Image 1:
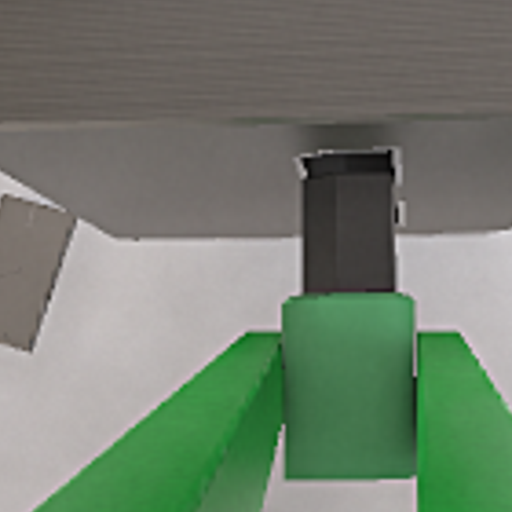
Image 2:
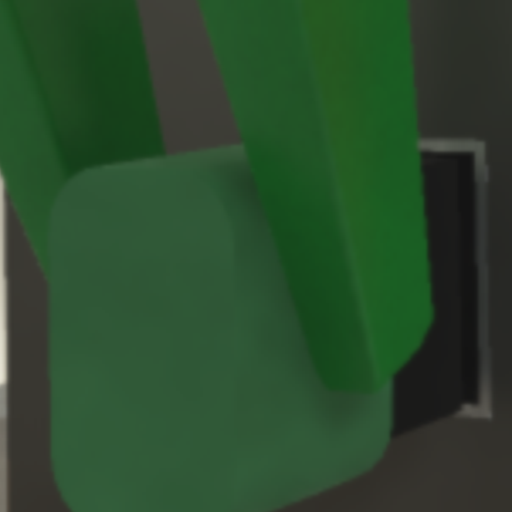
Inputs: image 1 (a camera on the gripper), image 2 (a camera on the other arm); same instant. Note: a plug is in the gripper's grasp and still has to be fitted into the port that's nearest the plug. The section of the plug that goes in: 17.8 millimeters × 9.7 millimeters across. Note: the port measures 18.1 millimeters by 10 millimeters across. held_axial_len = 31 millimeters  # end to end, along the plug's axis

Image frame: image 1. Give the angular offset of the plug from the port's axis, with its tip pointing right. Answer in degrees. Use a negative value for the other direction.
0
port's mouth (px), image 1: (349, 168)
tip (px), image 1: (350, 187)
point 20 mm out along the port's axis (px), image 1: (352, 348)
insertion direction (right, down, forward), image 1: [-0.02, -0.98, 0.19]
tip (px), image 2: (402, 279)
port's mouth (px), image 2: (416, 274)
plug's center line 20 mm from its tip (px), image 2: (246, 323)
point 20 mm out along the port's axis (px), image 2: (264, 317)
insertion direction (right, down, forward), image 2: [0.49, 0.02, 0.87]
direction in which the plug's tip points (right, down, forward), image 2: [0.49, 0.02, 0.87]
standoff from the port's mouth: 2.1 mm
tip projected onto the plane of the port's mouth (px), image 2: (416, 275)
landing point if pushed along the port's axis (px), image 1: (349, 169)
